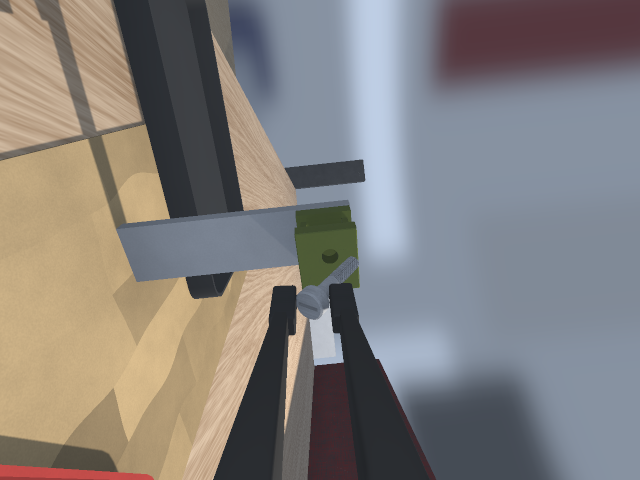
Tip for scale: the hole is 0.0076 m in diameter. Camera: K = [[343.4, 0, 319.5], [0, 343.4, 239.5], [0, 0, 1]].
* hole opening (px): [330, 256]
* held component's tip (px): [353, 262]
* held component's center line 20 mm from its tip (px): [330, 284]
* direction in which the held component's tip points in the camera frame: [0.51, -0.38, 0.77]
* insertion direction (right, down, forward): [-0.04, -0.44, 0.90]
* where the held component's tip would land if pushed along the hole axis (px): [350, 253]

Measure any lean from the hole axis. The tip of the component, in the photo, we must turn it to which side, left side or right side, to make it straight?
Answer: left
